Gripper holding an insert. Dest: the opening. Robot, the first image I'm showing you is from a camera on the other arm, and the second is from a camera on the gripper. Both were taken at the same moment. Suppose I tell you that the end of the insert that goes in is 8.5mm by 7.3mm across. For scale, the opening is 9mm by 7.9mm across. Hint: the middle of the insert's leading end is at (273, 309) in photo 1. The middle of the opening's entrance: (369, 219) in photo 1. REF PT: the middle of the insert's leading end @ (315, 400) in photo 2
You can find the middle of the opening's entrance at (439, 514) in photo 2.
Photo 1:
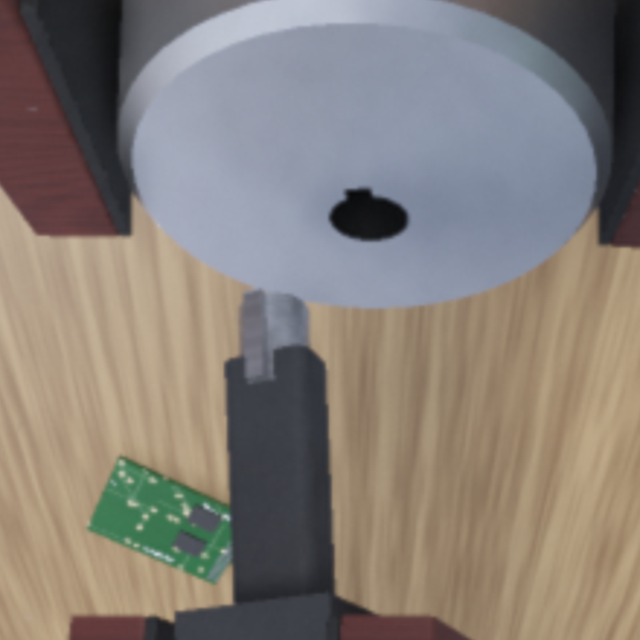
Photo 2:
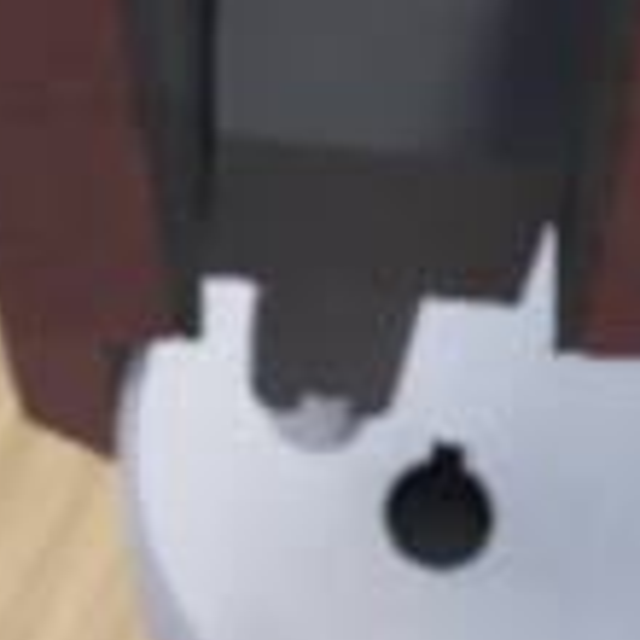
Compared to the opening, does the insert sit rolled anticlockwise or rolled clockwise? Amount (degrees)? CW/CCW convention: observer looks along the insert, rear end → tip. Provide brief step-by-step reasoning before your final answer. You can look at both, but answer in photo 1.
Across its tip, its midline runs from (241, 316) to (305, 301)
Matched to the opening, that would run from (239, 314) to (307, 304)
So it's rolled about 8° anticlockwise
=> 8° anticlockwise
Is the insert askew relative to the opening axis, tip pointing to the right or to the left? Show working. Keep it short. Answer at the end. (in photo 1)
Tip at (273, 309)
30 mm back along its center line: (285, 601)
If it were straight, that would be at (264, 600)
The difference has a component of 20.7 px to the right
At about 9.96 px/mm, that's 20.7 / 9.96 = 2.1 mm
Its rear end leans asin(2.1 / 30) = 4° that way, so its tip points to the left
=> left
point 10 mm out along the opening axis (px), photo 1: (366, 314)
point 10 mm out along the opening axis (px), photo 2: (452, 450)
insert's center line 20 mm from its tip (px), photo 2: (345, 250)
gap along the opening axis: 9.5 mm
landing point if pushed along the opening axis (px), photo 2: (311, 464)
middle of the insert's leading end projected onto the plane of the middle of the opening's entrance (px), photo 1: (276, 219)
